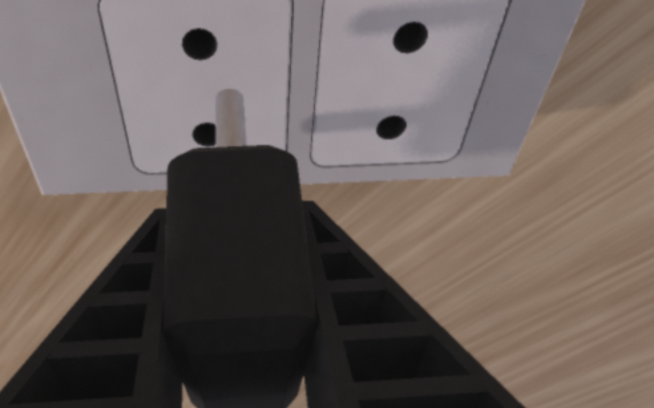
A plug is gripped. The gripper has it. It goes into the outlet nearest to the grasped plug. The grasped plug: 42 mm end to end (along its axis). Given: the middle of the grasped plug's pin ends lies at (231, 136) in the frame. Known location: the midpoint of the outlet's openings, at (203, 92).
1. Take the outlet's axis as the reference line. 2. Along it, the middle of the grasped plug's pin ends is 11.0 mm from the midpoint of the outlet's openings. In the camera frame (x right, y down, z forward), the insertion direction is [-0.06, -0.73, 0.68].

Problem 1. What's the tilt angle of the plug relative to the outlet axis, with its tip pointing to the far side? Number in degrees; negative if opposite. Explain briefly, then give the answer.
If it were straight, the plug would be seen about 39° from end-on
It's seen about 51° from end-on
Its back end leans 51 - 39 = 12° to the far side, so its tip points to the near side
Answer: -12

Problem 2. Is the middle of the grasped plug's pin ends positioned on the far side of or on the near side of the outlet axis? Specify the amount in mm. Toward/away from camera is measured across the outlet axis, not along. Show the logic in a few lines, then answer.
Tip at (231, 136), outlet at (203, 92)
Gap along the axis ≈ 11.0 mm
Pushed straight in, it lands at (229, 97)
Its miss has a component of 4.8 px to the far side
Scale that way ≈ 4.69 px/mm
Offset = 4.8 / 4.69 = 1.0 mm
Answer: 1.0 mm to the far side

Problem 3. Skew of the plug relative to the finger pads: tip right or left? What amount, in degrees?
0 degrees

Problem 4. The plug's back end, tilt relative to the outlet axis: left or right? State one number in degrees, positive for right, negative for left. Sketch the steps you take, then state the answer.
Tip at (231, 136)
30 mm back along its center line: (239, 303)
If it were straight, that would be at (236, 280)
The difference has a component of 4.1 px right
At about 7.38 px/mm, that's 4.1 / 7.38 = 0.6 mm
Its back end leans asin(0.6 / 30) = 1° that way, so its tip points left
Answer: 1

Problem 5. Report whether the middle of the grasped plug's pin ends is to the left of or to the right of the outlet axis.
Right

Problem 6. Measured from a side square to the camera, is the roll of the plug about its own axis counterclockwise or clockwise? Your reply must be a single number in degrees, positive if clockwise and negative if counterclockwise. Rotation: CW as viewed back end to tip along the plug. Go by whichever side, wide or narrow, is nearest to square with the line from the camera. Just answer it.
0
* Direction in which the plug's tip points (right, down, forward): [-0.07, -0.86, 0.51]
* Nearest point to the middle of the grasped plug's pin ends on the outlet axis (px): (203, 131)
